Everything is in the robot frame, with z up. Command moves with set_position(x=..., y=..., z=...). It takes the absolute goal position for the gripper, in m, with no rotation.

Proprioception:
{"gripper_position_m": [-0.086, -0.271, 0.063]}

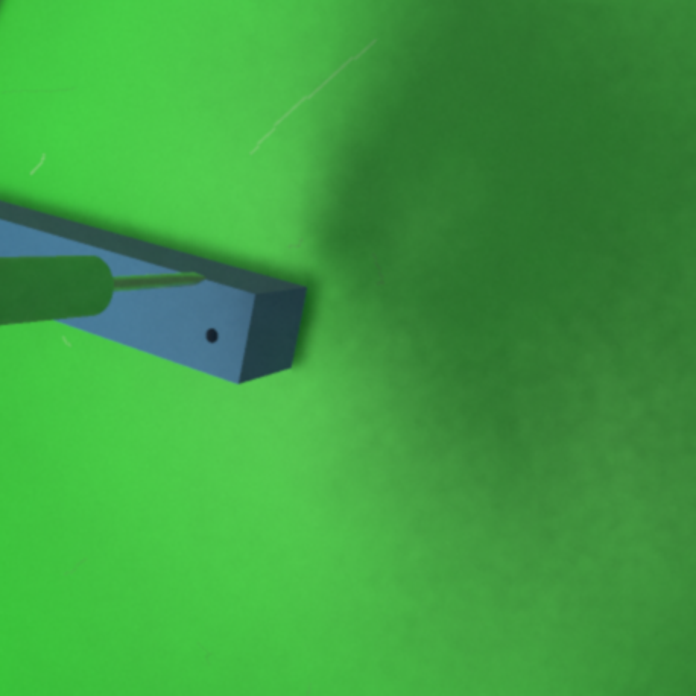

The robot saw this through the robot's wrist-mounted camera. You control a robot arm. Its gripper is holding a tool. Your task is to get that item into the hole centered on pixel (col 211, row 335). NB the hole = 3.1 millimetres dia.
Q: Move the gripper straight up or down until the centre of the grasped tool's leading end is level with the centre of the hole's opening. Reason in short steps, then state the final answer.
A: Now at [-0.086, -0.271, 0.063]
Move by [0.000, 0.000, -0.013]
x: -0.086 + 0.000 = -0.086
y: -0.271 + 0.000 = -0.271
z: 0.063 - 0.013 = 0.050
Answer: set_position(x=-0.086, y=-0.271, z=0.050)
